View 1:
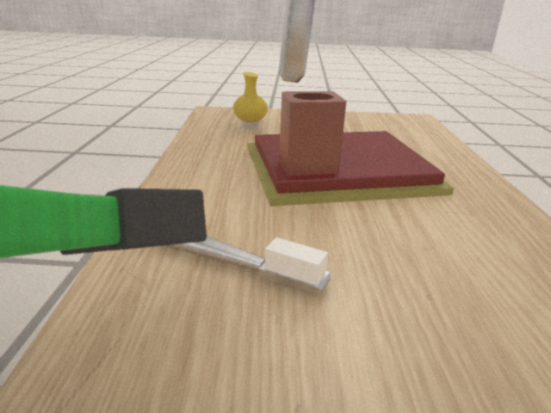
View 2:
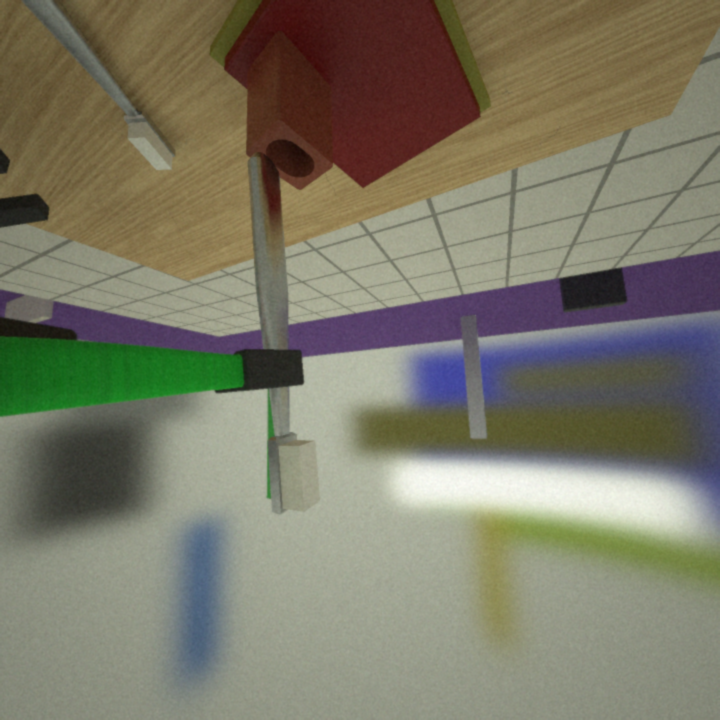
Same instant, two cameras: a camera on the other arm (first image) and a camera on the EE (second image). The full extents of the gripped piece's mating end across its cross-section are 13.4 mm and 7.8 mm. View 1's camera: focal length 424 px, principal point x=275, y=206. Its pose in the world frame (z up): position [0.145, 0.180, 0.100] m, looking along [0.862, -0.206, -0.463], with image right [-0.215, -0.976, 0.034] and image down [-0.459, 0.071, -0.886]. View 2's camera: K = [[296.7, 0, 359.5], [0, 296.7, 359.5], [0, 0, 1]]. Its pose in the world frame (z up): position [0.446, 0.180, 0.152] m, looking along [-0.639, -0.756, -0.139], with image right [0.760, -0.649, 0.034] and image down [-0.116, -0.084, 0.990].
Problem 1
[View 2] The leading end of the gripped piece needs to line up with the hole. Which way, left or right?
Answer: Right
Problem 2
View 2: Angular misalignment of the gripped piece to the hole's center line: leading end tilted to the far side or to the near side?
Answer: Near side
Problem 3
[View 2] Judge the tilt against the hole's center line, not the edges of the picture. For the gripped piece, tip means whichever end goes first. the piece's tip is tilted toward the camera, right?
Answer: yes
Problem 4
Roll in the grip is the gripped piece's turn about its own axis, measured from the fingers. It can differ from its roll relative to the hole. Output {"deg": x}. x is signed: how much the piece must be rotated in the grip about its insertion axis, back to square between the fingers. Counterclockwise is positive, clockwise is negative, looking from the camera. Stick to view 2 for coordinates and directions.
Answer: {"deg": 12}
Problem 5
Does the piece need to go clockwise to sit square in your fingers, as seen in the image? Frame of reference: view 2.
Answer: No
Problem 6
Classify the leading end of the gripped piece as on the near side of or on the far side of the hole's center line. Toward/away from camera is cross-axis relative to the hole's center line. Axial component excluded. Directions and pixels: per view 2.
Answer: Near side
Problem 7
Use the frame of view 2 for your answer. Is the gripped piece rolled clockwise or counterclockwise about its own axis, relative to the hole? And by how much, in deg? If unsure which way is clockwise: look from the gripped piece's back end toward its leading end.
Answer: 12° clockwise
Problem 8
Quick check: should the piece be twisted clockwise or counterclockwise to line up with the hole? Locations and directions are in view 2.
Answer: counterclockwise
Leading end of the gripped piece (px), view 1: x=290, y=81
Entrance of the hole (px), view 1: x=313, y=96
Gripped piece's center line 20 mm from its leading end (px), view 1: x=296, y=38
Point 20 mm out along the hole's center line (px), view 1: x=316, y=55
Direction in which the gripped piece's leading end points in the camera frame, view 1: [-0.12, 0.89, 0.44]
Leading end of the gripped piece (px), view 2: x=263, y=159
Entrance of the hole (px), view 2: x=291, y=159
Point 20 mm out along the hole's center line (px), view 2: x=291, y=203
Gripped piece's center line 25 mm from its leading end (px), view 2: x=267, y=221
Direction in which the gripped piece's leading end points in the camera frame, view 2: [-0.09, -0.99, 0.07]
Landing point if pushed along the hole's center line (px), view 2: x=263, y=141
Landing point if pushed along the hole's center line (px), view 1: x=289, y=97
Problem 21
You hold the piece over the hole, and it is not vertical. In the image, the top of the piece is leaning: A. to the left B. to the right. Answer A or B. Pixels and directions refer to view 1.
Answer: B
